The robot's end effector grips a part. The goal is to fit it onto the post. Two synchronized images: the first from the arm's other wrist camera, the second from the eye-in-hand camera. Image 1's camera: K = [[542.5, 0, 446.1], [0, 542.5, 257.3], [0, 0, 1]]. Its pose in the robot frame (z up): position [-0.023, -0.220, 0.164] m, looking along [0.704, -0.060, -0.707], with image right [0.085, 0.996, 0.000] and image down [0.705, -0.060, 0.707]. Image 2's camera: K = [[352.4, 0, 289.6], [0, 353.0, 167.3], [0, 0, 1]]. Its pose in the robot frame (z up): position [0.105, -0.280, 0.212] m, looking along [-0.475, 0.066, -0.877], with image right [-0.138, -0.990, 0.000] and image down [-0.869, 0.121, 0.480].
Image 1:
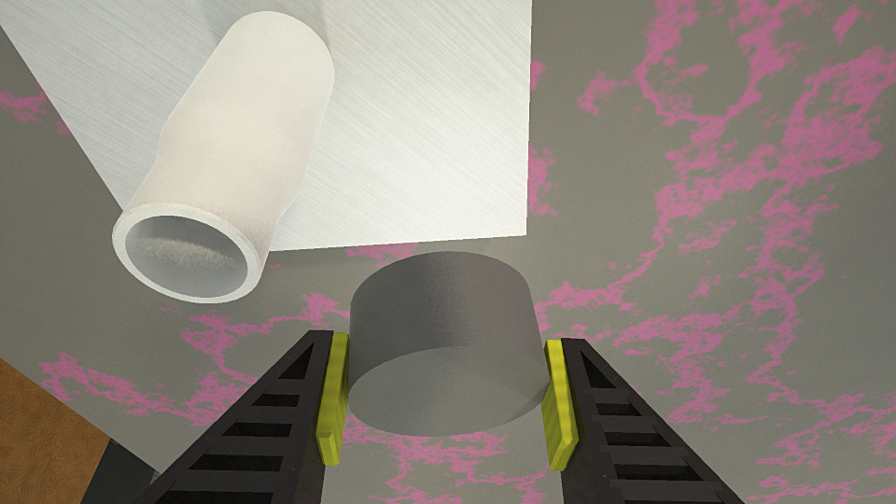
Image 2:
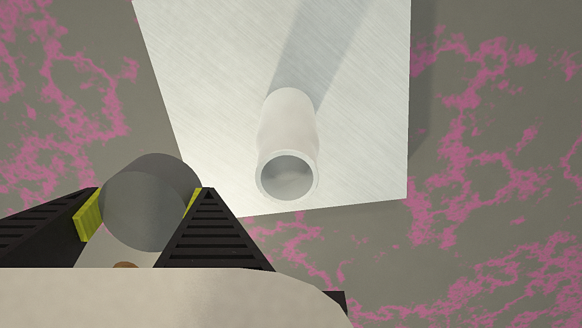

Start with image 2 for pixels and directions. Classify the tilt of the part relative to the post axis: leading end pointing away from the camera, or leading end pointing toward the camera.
Away
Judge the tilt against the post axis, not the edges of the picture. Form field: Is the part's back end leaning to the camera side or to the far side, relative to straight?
The back end leans 3° to the camera side.
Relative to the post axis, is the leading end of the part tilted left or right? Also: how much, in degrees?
Right, 7°
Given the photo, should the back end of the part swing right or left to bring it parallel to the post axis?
Right
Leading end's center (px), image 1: [441, 307]
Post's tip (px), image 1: [187, 259]
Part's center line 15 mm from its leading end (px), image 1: [449, 393]
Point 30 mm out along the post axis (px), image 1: [110, 421]
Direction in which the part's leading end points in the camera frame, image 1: [-0.09, -0.77, 0.63]
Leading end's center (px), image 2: [164, 191]
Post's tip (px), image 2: [286, 178]
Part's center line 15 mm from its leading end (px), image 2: [143, 213]
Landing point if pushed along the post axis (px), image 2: [171, 178]
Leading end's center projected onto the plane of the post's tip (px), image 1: [441, 269]
